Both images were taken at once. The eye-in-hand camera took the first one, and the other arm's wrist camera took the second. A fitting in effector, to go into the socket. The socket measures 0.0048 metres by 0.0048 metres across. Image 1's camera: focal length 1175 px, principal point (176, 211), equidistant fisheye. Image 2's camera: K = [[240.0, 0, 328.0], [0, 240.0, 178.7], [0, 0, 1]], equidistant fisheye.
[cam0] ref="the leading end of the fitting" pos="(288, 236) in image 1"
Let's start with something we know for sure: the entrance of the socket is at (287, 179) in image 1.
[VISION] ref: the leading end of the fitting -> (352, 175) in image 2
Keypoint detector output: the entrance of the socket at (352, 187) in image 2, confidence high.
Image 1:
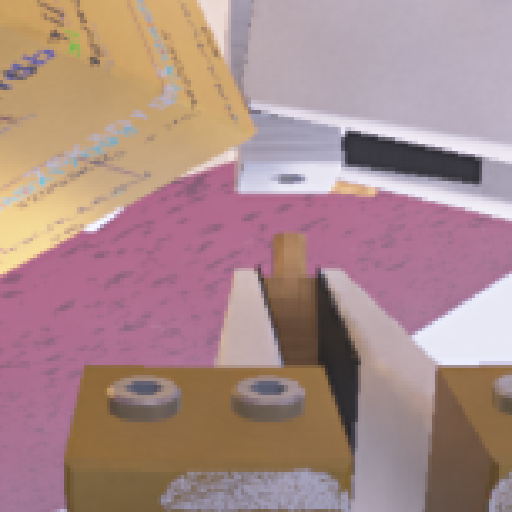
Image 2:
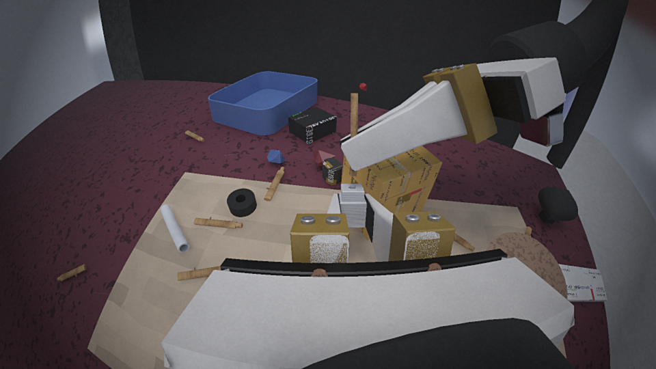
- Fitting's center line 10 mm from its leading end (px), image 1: (289, 310)
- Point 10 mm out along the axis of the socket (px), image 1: (289, 252)
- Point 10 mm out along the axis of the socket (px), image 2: (353, 171)
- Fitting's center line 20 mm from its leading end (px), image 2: (353, 142)
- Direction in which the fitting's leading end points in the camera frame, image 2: [0.00, 0.94, 0.34]
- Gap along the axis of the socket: 8 mm
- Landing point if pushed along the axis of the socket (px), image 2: (352, 187)
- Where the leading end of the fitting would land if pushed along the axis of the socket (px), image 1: (287, 179)

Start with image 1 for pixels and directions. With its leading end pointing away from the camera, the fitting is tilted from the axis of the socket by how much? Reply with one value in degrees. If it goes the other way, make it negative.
-0.2
